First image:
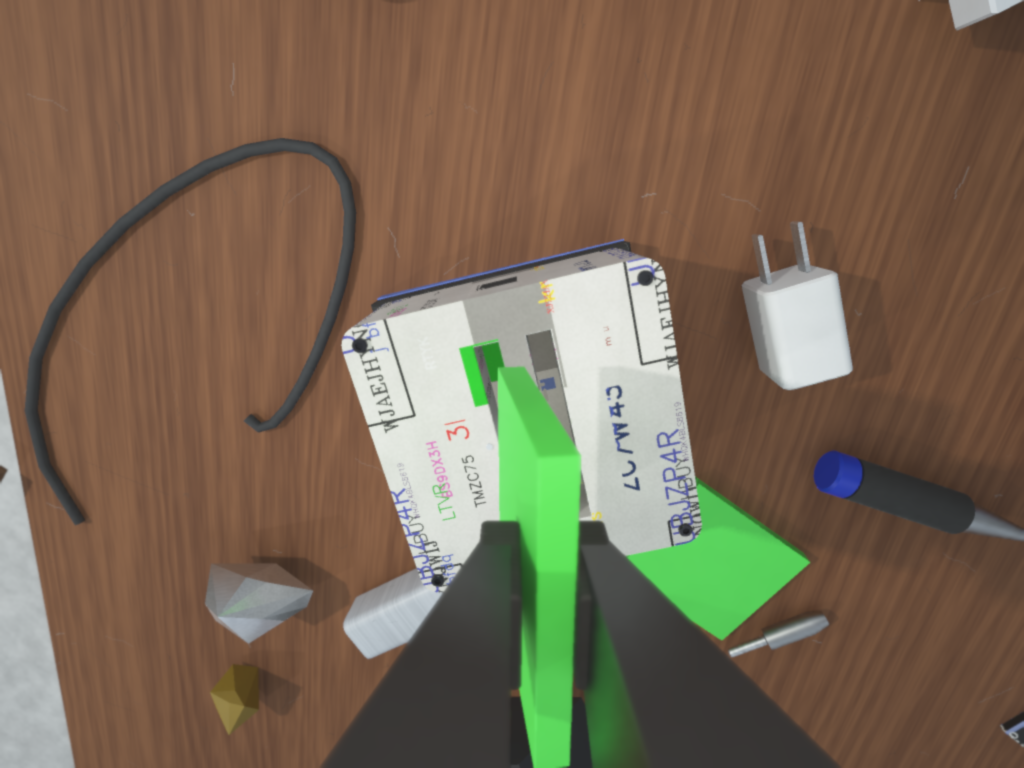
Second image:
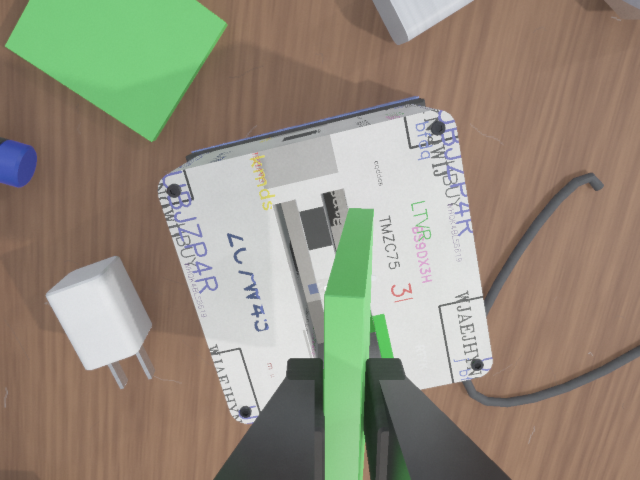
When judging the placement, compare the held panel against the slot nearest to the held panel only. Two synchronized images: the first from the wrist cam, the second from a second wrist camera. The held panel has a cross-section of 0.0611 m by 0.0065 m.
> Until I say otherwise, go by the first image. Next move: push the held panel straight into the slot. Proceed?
No. Tilt the held panel's rear end 8° left, pivoting on its leading end. Roll it 13° counterclockwise, as seen from its rear end. Then guide it straight in.
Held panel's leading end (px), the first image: [511, 480]
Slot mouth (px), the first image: [511, 441]
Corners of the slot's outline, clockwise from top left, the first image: [473, 347], [498, 341], [544, 526], [522, 530]
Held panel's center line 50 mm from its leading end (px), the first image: [550, 611]
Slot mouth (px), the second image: [352, 282]
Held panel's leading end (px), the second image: [358, 313]
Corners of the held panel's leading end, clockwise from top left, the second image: [349, 207], [374, 208], [367, 407], [345, 405]
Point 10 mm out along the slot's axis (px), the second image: [355, 294]
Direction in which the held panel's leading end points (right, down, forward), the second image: [0.14, -0.30, 0.94]
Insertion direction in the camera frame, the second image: [0.00, -0.28, 0.96]
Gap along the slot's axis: 24 mm
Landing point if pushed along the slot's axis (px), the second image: [352, 281]
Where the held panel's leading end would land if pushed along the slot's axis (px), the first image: [511, 442]
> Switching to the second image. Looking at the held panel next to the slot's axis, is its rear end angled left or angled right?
Left
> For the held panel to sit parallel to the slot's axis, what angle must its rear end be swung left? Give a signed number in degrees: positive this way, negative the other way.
-8
